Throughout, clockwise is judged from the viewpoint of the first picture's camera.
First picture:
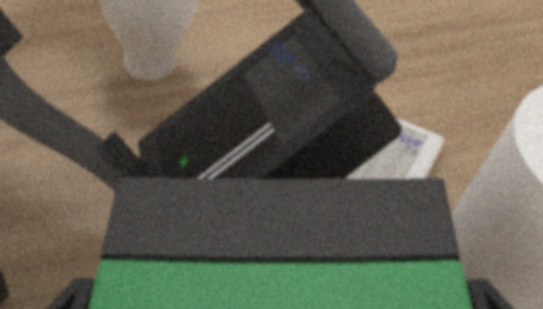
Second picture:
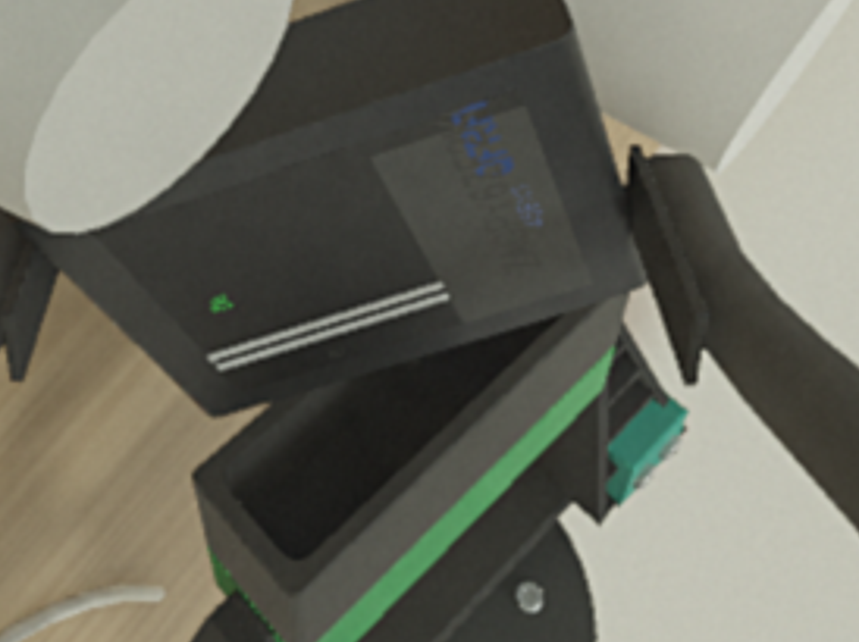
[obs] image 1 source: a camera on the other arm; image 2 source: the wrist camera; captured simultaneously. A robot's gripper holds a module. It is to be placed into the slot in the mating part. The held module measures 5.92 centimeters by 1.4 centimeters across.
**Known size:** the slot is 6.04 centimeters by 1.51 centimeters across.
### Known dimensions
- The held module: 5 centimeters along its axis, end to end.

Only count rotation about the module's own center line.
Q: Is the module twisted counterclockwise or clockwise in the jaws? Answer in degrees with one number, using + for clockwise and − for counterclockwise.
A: 9.7
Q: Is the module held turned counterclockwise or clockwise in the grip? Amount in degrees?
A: clockwise, 9.7°
